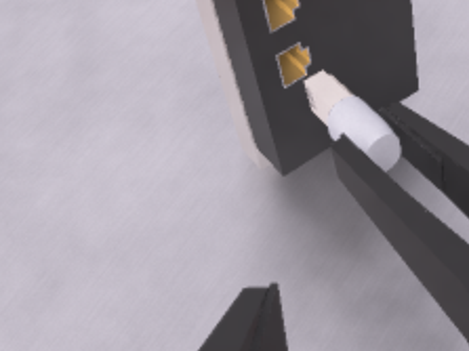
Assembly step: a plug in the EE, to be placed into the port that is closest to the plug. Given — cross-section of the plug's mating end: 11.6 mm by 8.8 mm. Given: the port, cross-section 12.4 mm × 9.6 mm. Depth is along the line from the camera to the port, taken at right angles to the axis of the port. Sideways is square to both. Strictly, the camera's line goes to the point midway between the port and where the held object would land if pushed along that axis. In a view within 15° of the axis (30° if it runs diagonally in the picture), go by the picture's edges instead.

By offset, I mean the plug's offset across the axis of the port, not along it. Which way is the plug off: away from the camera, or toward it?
away

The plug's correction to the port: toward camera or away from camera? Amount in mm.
Toward camera, 4.3 mm.

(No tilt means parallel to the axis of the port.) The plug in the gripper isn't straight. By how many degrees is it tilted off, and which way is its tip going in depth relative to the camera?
4°, tip away from the camera

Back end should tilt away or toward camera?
away
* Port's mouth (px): [291, 65]
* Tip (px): [317, 89]
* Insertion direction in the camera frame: [-0.62, -0.56, 0.54]
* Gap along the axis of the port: 9.6 mm
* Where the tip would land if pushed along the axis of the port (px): [298, 72]
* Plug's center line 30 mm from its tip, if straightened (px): [381, 148]
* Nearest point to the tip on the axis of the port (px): [310, 82]
